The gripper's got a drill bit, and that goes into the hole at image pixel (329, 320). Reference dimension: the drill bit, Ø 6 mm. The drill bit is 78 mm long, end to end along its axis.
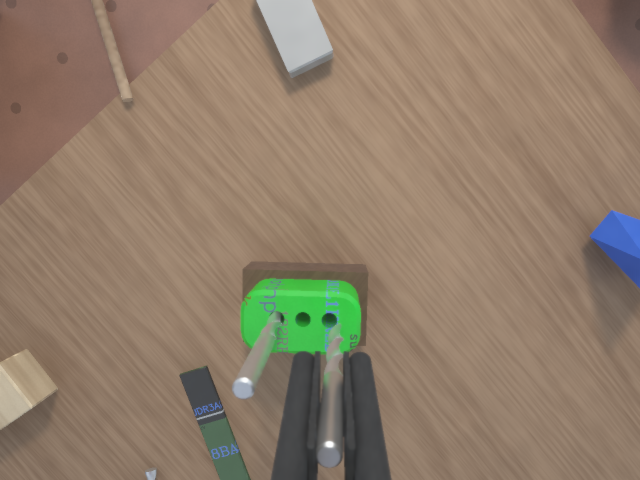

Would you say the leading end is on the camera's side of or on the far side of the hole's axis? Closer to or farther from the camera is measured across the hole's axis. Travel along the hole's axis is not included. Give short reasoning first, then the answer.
Leading end at (336, 329), hole at (329, 320)
Gap along the axis ≈ 0.2 mm
Pushed straight in, it lands at (336, 329)
Its miss has a component of 8.7 px away from the camera
Scale that way ≈ 2.39 px/mm
Offset = 8.7 / 2.39 = 3.6 mm
Answer: far side

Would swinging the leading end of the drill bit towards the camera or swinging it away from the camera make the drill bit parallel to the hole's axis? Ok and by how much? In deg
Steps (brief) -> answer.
If it were straight, the drill bit would be seen about 20° from end-on
It's seen about 20° from end-on
Its back end leans 20 - 20 = 0°
Answer: 0°

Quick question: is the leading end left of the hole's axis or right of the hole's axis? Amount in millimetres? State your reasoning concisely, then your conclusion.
Leading end at (336, 329), hole at (329, 320)
Gap along the axis ≈ 0.2 mm
Pushed straight in, it lands at (336, 329)
Its miss has a component of 7.5 px right
Scale that way ≈ 2.47 px/mm
Offset = 7.5 / 2.47 = 3.0 mm
Answer: 3.0 mm right
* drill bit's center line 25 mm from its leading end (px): (334, 354)
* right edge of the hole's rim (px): (337, 320)
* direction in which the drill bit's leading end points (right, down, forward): [0.06, -0.13, 0.99]
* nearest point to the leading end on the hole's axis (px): (329, 320)
